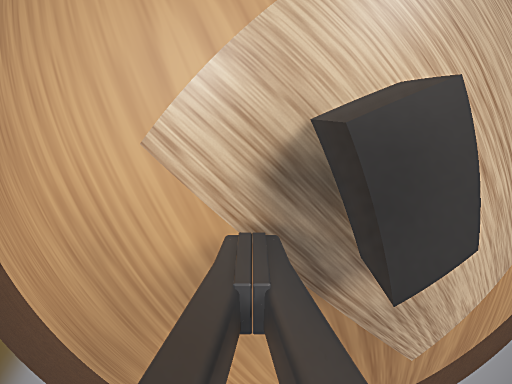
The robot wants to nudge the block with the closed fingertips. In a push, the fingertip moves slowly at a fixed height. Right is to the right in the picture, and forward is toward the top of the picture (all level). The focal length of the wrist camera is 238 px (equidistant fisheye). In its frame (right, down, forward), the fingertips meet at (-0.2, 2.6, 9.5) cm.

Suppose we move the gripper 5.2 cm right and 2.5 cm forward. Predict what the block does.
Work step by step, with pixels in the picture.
The push goes from (252, 256) to (379, 199).
In the picture, it goes mostly right.
The center of mass is at (408, 187). Projected to the push's height, it's at (404, 185).
The push's line passes through the center of mass.
Pushing right, through the center of mass, slides it with almost no turn.
Answer: It slides along with almost no turn.

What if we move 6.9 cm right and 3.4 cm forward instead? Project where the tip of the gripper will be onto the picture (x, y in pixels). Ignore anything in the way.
(414, 177)

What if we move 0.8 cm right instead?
(271, 256)
